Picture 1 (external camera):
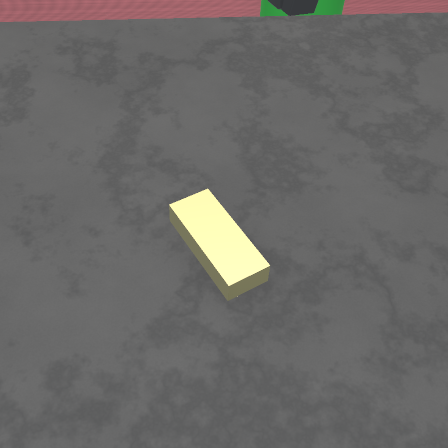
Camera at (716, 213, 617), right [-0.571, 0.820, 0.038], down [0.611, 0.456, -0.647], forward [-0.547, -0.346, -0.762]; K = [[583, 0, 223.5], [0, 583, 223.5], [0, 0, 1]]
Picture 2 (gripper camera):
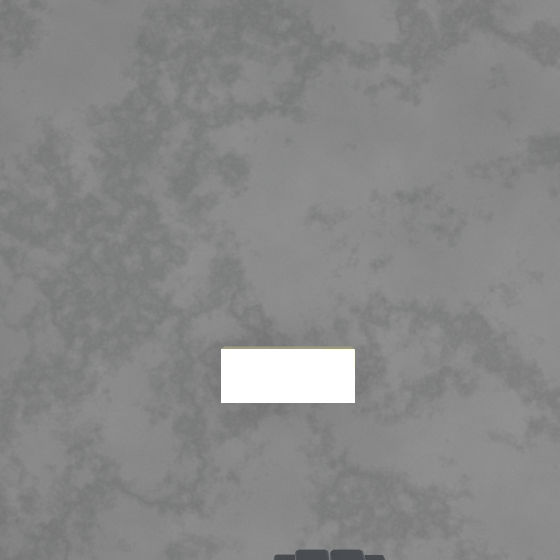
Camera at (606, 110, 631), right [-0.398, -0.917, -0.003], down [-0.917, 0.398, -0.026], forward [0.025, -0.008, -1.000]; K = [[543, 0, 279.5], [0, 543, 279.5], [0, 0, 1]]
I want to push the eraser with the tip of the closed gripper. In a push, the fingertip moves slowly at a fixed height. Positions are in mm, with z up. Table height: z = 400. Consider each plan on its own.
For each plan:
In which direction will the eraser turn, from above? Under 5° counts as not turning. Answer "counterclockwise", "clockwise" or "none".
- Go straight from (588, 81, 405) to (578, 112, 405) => clockwise
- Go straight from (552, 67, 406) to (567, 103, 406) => none
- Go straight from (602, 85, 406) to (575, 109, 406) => clockwise
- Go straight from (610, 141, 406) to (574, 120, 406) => counterclockwise
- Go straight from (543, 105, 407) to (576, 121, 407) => counterclockwise
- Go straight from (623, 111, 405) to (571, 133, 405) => counterclockwise
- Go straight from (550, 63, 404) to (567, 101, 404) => none
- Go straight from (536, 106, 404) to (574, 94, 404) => counterclockwise
